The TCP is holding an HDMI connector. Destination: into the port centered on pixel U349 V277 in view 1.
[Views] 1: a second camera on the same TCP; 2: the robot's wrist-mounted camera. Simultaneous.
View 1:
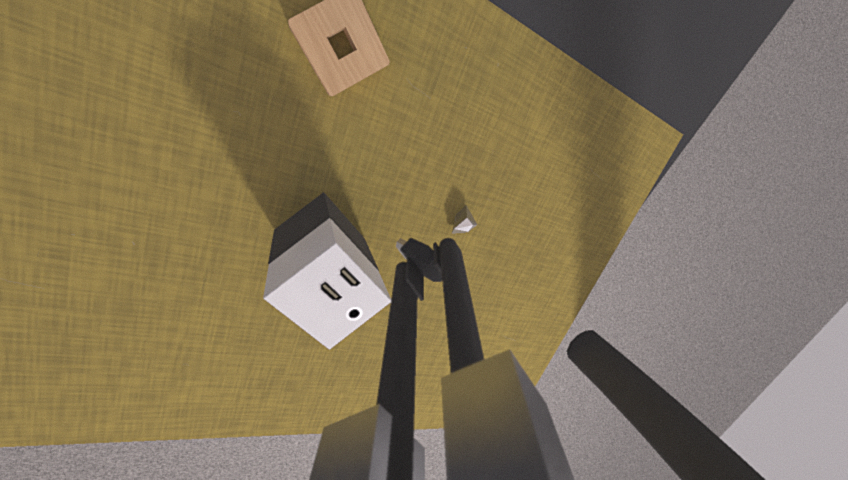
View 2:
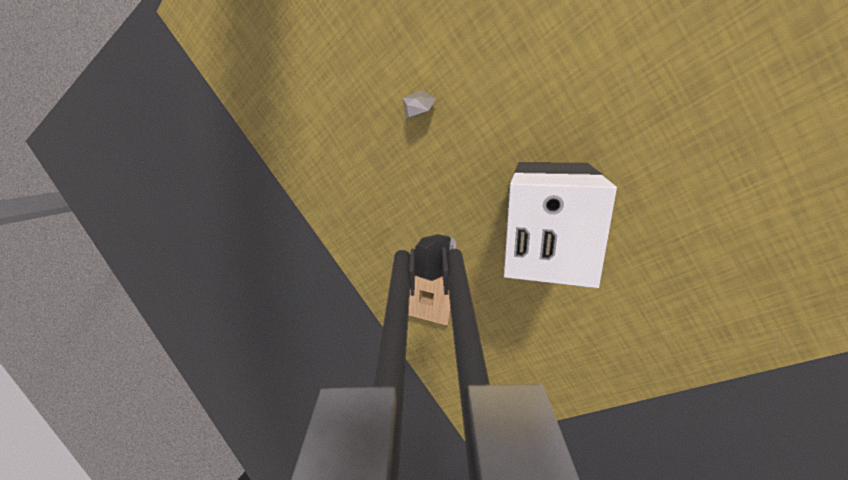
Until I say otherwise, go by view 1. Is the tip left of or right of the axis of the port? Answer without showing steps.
Right
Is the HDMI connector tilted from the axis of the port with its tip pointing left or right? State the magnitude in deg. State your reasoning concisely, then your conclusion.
Tip at [403, 249]
20 mm back along its center line: [428, 262]
If it were straight, that would be at [415, 267]
The difference has a component of 14.1 px right
At about 2.13 px/mm, that's 14.1 / 2.13 = 6.6 mm
Its rear end leans asin(6.6 / 20) = 19° that way, so its tip points left
Answer: Left, 19°
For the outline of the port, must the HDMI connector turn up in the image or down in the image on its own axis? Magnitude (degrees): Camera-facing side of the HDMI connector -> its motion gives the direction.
Down, 1°
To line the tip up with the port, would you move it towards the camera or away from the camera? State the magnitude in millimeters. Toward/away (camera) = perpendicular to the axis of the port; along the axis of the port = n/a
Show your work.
View 1: tip at [403, 249], port at [349, 277]
View 2: tip at [452, 251], port at [522, 242]
Let g be the gap along the axis, d the offset away from view 1's camera, and s the offset to the right in view 1
s ≈ 32.1 mm
In view 1 it looks -6.3 mm out along the axis: 0.51 g + 0.85 d - 0.14 s = -6.3
In view 2 it looks 8.1 mm out along the axis: 0.33 g - 0.91 d - 0.24 s = 8.1
Solving: g = 15.8 mm, d = -11.6 mm
Answer: Away, 11.6 mm
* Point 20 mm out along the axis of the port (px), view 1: [354, 297]
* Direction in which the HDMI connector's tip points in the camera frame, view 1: [-0.62, -0.28, 0.73]
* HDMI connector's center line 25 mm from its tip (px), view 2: [423, 260]
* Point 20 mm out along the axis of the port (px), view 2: [520, 256]
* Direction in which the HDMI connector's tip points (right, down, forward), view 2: [0.58, -0.15, 0.80]
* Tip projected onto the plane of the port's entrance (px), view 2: [458, 241]
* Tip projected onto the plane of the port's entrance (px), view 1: [395, 237]
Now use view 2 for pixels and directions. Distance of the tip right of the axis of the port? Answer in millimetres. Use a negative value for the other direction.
-31.9
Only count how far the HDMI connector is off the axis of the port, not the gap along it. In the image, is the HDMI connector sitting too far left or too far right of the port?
Left
